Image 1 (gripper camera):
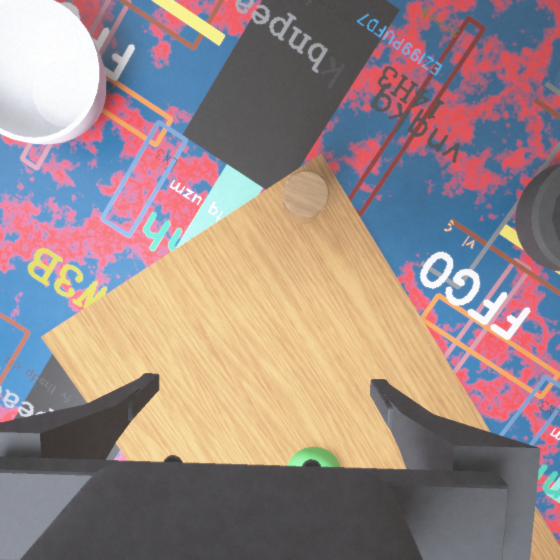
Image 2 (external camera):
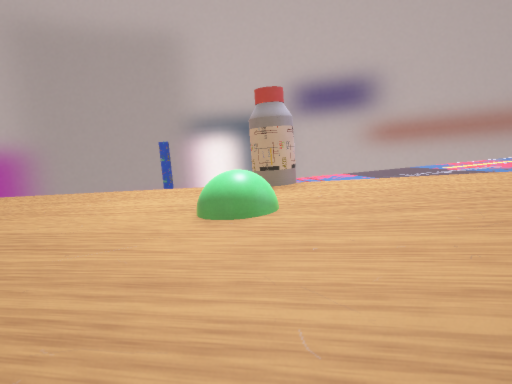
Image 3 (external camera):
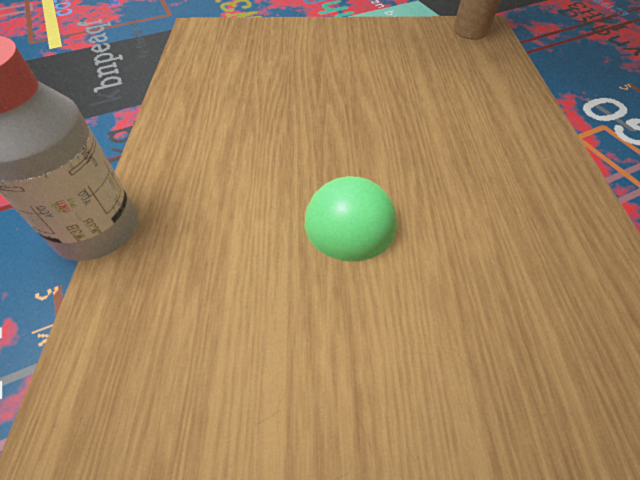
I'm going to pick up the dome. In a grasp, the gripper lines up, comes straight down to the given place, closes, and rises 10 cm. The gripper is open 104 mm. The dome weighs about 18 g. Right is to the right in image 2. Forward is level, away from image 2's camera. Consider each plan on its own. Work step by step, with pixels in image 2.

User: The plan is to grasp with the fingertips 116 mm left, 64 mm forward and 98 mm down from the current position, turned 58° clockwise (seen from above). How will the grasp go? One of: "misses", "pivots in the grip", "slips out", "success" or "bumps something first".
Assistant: Open fingertips: (155, 179) and (330, 169)
Their height above the table: 22 mm
Way in: clear.
The fingers overlap it by 3 mm from their tips.
They meet a corner or a slope.
That's too steep for friction to hold.
Answer: slips out

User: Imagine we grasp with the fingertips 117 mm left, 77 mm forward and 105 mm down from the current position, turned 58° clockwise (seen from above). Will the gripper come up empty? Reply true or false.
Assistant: Open fingertips: (161, 187) and (323, 179)
Their height above the table: 15 mm
Way in: clear.
The fingers overlap it by 8 mm from their tips.
They meet a corner or a slope.
That's too steep for friction to hold.
Answer: true
